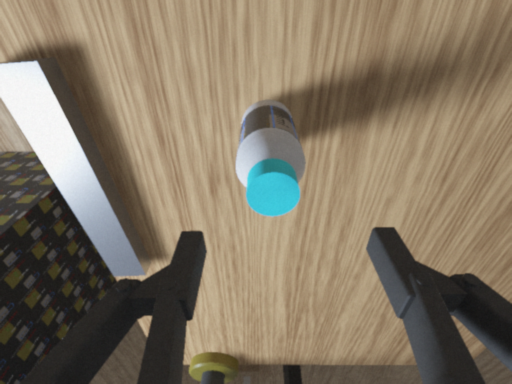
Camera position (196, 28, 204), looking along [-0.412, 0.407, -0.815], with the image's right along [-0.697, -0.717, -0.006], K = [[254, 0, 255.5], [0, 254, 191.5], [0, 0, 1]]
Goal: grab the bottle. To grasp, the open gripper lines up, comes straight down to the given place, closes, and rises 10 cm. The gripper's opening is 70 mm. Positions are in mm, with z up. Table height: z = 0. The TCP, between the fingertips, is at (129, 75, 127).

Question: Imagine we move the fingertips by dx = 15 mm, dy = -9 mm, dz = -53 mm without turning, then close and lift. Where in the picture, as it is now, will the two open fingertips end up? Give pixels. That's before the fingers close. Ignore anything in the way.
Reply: (210, 151) and (334, 148)

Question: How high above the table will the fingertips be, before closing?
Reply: 74 mm

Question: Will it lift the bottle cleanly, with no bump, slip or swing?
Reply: No

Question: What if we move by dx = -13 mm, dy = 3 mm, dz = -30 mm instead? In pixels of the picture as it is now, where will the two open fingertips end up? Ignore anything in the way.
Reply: (228, 216) and (355, 213)

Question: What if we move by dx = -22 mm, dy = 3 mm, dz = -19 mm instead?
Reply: (239, 238) and (372, 236)

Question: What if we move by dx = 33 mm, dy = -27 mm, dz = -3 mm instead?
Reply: (181, 148) and (385, 142)

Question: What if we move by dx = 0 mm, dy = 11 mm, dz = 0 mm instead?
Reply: (190, 253) and (346, 250)
